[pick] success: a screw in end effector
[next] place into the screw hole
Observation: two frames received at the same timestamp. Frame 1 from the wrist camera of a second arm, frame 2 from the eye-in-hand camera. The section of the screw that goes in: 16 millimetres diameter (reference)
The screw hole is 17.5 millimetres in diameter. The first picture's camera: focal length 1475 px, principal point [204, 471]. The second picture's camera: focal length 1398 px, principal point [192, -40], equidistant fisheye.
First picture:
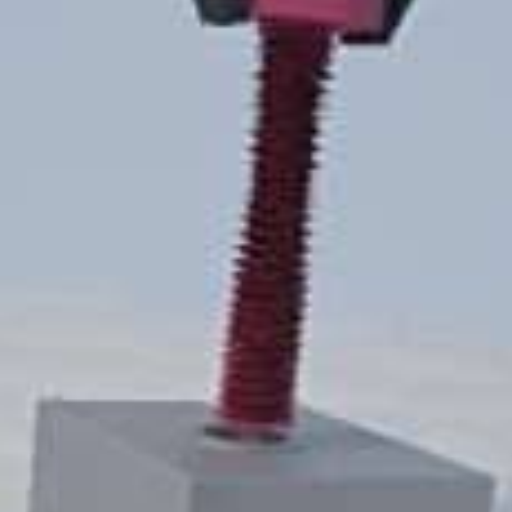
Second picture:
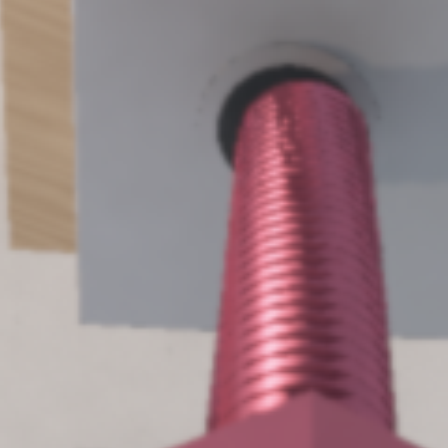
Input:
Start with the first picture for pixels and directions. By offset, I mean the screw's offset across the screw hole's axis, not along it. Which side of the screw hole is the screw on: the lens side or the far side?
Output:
the far side

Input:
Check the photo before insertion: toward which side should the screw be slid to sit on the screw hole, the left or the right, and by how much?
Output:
The left, 1.6 mm

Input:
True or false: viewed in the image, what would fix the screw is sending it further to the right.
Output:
False
